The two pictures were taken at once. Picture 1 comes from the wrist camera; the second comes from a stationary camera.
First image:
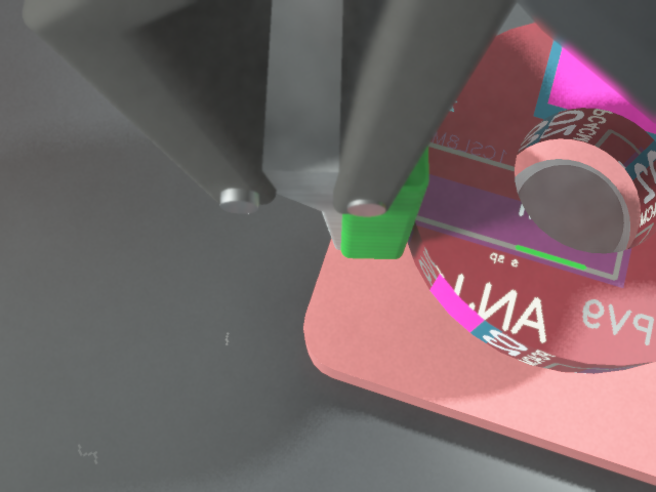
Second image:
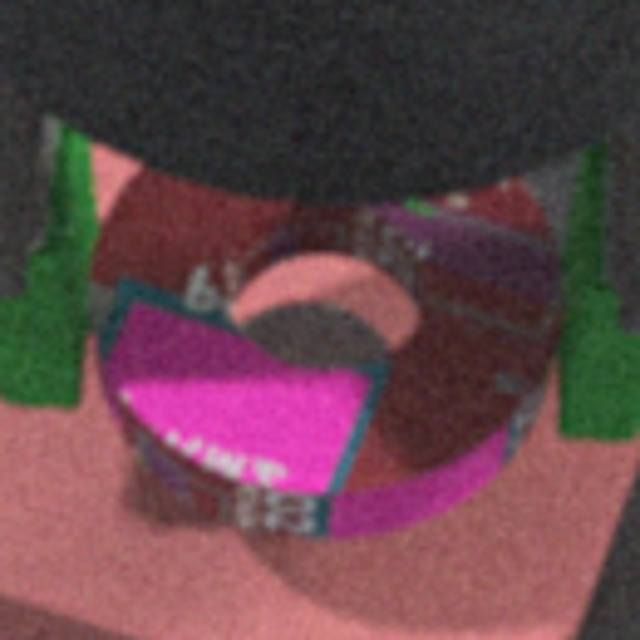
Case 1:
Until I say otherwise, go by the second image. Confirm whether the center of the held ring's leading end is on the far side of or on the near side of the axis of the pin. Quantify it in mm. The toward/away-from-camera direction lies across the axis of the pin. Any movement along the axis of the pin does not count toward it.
0.0 mm
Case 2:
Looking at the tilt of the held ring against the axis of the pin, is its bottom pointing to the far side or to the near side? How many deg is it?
far side, 1°
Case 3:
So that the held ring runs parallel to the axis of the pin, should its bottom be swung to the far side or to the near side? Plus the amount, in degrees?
near side, 1°
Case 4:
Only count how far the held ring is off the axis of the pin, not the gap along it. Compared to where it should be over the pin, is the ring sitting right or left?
right
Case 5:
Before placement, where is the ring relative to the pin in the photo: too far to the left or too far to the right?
It's too far to the right.
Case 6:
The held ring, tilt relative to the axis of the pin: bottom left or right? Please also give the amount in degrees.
0°
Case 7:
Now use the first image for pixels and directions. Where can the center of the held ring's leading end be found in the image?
(568, 203)
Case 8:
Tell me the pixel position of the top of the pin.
(568, 215)
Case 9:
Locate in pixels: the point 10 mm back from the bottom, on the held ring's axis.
(590, 181)
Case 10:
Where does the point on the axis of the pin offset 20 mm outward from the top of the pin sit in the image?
(614, 174)
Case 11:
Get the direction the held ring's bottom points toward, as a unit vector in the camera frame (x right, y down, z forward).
[0.01, 0.29, 0.96]
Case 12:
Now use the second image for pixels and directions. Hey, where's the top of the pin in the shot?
(305, 368)
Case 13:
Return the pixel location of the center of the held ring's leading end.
(324, 337)
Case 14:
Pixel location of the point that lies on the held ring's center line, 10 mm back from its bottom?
(326, 290)
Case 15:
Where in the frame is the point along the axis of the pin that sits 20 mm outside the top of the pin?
(306, 271)
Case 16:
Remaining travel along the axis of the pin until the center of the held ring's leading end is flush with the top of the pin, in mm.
6.7 mm
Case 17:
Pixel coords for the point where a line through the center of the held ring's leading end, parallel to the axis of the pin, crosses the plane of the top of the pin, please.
(323, 368)
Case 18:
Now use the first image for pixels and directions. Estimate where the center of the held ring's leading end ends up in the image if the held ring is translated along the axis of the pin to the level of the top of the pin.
(555, 216)
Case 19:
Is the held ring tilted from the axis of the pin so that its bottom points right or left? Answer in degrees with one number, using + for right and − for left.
0
